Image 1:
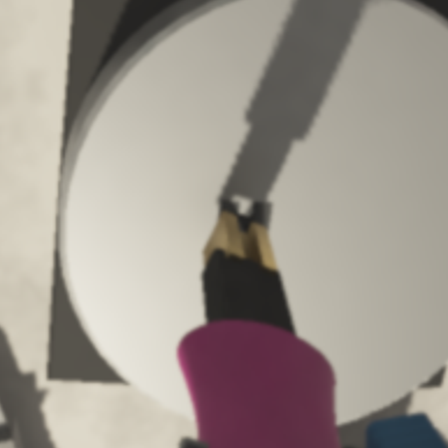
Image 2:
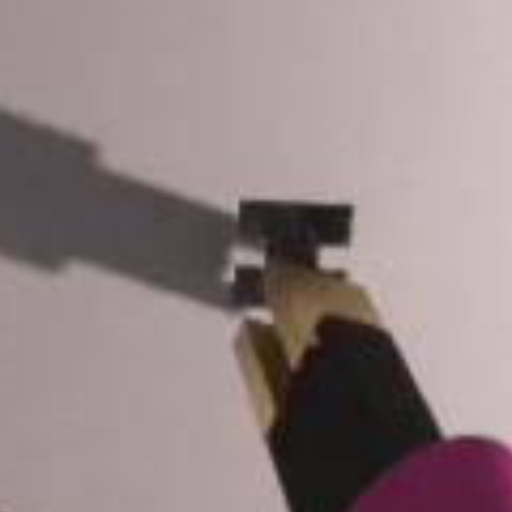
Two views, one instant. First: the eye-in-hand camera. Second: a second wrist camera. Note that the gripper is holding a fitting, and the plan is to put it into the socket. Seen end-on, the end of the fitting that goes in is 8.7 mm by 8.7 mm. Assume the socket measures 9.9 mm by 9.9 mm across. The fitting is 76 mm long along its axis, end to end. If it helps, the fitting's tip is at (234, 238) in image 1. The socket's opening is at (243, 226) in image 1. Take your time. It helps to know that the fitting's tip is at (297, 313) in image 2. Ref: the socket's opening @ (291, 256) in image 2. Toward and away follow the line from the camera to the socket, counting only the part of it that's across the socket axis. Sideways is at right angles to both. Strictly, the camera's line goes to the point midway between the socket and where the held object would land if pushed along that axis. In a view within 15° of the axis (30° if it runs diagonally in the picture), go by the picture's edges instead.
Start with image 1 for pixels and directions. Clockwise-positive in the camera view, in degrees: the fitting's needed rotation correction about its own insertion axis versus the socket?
-17.7°
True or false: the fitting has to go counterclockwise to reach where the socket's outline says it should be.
True.
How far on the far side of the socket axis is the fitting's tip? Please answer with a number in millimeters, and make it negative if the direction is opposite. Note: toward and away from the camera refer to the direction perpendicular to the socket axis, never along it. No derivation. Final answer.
-1.5
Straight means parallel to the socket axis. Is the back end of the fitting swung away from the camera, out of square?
Yes
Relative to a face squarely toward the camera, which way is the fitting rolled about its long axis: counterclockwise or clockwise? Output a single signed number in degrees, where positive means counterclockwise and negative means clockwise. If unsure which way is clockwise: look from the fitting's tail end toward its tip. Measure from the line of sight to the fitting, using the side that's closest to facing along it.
-35.1
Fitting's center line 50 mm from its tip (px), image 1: (264, 409)
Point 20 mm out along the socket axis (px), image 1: (264, 270)
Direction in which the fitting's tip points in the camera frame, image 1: [0.03, -0.31, 0.95]
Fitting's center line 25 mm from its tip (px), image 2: (360, 465)
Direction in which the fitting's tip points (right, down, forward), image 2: [-0.12, -0.32, 0.94]
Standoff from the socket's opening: 6.4 mm
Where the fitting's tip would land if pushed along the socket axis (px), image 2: (289, 287)
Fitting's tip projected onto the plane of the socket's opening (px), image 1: (228, 225)
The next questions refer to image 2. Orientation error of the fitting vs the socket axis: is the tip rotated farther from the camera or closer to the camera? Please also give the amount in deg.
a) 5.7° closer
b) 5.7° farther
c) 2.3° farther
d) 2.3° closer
a
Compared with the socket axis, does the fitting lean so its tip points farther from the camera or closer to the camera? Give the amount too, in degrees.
Closer, 5.7°
